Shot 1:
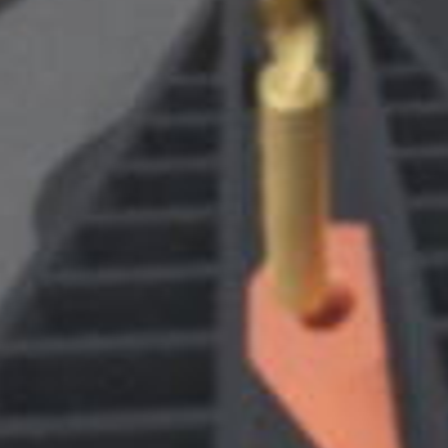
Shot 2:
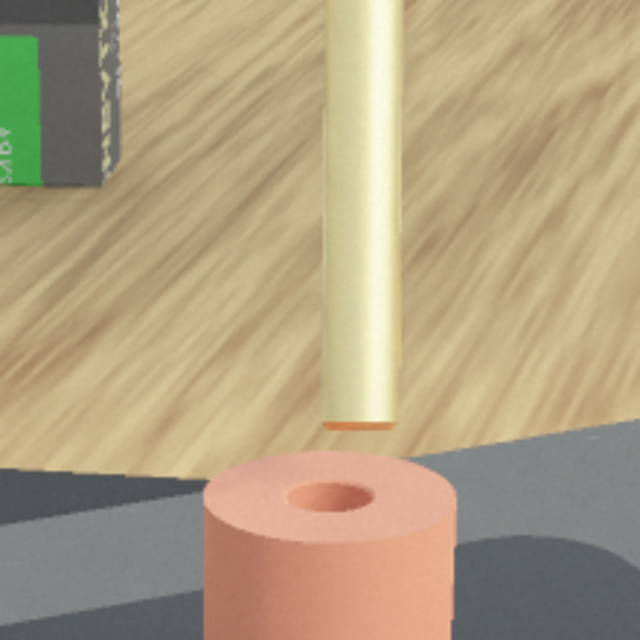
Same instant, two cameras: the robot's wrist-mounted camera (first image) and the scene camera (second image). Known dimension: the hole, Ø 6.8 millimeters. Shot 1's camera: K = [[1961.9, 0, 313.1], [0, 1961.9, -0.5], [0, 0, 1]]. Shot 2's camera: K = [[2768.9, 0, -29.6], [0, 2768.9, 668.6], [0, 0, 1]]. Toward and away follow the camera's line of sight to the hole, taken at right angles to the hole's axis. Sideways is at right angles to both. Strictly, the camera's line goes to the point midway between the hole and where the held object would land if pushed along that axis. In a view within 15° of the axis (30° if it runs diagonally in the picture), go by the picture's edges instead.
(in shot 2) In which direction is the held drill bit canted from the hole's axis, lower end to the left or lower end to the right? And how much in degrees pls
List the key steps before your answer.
Lower end at (359, 430)
30 mm back along its center line: (363, 43)
If it were straight, that would be at (368, 47)
The difference has a component of 4.6 px to the left
At about 13.32 px/mm, that's 4.6 / 13.32 = 0.3 mm
Its top leans asin(0.3 / 30) = 1° that way, so its lower end points to the right
Answer: 1° right
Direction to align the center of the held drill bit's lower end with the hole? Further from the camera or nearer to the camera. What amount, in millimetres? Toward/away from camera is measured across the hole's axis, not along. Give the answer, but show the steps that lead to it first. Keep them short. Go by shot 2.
Shot 2: lower end at (359, 430), hole at (328, 495)
Shot 1: lower end at (299, 294), hole at (326, 303)
Let g be the gap along the axis, d the offset away from shot 2's camera, and s the offset to the right in shot 2
s ≈ 2.3 mm
In shot 2 it looks 5.1 mm out along the axis: 0.93 g + 0.36 d = 5.1
In shot 1 it looks -1.7 mm across the axis (right is positive): 0.87 d - 0.49 s = -1.7
Solving: g = 5.7 mm, d = -0.7 mm
Answer: 0.7 mm further
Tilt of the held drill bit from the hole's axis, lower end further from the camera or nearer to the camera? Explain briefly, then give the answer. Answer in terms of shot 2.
If it were straight, the held drill bit would be seen about 70° from end-on
It's seen about 91° from end-on
Its top leans 91 - 70 = 21° further from the camera, so its lower end points nearer to the camera
Answer: Nearer
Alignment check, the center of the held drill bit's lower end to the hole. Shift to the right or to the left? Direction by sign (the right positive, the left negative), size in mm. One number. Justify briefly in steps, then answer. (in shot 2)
Lower end at (359, 430), hole at (328, 495)
Gap along the axis ≈ 5.7 mm
Pushed straight in, it lands at (358, 498)
Its miss has a component of 29.1 px to the right
Scale that way ≈ 12.69 px/mm
Offset = 29.1 / 12.69 = 2.3 mm
Answer: -2.3
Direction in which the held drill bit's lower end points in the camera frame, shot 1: [0.01, 0.69, 0.73]
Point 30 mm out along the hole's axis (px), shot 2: (335, 122)
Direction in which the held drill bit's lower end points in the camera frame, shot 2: [0.00, 1.00, 0.06]
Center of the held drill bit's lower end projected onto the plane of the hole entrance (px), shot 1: (320, 322)
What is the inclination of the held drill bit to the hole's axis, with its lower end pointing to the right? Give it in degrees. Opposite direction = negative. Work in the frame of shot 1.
-19
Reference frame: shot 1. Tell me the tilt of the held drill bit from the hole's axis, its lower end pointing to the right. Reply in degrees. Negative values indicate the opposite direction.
-19
